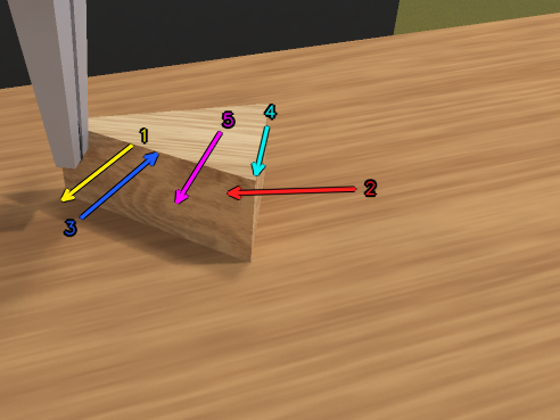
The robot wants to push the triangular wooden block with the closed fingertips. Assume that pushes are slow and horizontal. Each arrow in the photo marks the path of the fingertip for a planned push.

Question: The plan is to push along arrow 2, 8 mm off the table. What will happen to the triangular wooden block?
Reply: It slides along with almost no turn.
